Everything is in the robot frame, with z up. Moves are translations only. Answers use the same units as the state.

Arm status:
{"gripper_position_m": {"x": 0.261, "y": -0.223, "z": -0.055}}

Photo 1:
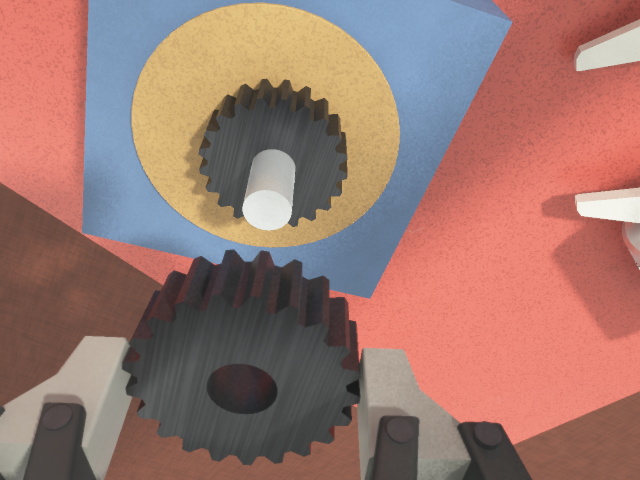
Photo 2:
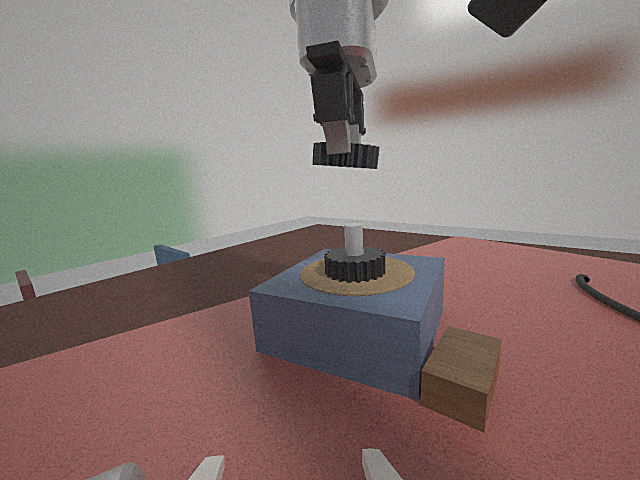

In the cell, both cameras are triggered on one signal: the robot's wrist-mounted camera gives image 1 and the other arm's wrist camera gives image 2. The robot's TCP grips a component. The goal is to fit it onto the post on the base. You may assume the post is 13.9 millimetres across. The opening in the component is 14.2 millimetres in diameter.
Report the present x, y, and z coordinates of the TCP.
{"x": 0.261, "y": -0.223, "z": -0.055}
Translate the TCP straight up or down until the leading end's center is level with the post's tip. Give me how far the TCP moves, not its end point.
{"x": 0.000, "y": 0.000, "z": -0.043}
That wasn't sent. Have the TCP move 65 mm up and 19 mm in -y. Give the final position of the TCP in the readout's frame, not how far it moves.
{"x": 0.261, "y": -0.242, "z": 0.010}
